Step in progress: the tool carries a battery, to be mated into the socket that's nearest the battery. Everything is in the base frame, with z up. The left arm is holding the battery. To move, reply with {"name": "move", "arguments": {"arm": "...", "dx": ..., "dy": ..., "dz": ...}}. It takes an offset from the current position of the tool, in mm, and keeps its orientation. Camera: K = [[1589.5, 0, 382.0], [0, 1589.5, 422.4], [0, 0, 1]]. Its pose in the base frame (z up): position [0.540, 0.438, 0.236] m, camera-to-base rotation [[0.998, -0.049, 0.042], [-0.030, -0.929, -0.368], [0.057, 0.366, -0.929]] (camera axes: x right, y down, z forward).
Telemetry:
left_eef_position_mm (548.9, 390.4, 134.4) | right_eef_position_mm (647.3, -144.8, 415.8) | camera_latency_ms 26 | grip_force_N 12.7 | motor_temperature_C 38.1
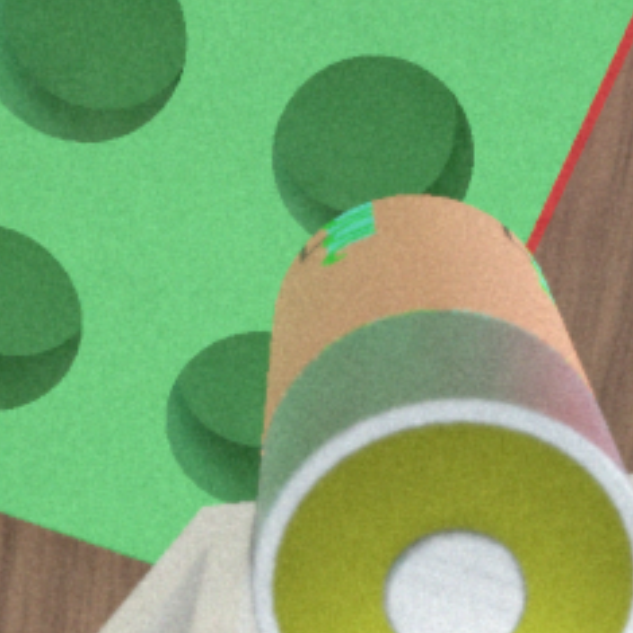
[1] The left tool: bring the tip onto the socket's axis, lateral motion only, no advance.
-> {"name": "move", "arguments": {"arm": "left", "dx": 0.2, "dy": 0.2, "dz": 0.0}}

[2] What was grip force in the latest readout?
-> 12.7 N
